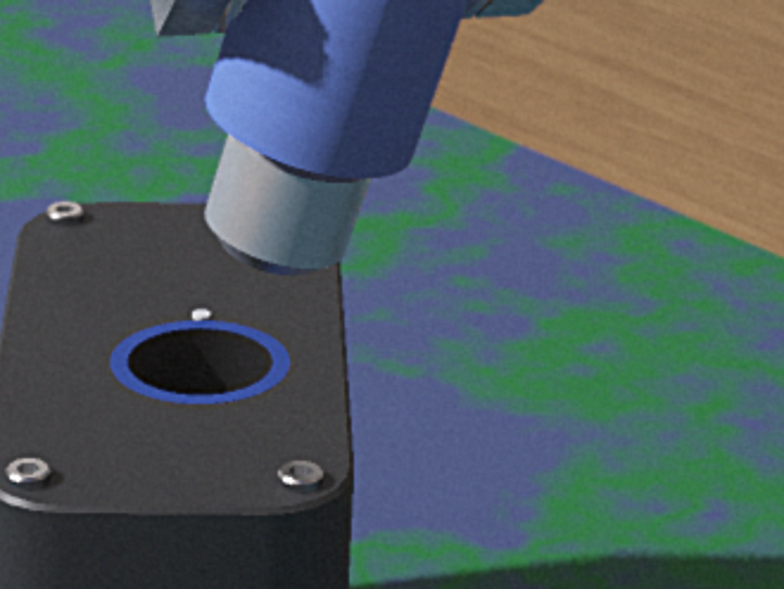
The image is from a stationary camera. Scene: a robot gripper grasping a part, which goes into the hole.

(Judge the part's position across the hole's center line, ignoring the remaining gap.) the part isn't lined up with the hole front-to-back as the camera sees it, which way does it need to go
back, away from the camera
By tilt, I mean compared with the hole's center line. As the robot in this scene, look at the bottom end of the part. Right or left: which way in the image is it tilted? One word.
left
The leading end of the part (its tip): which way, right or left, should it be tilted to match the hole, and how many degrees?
Right, 15°
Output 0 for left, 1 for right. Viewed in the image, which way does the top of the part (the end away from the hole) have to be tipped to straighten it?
0
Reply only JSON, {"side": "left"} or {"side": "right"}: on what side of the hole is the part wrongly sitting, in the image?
{"side": "right"}
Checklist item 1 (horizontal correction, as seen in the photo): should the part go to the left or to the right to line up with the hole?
Left
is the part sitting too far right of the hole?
yes
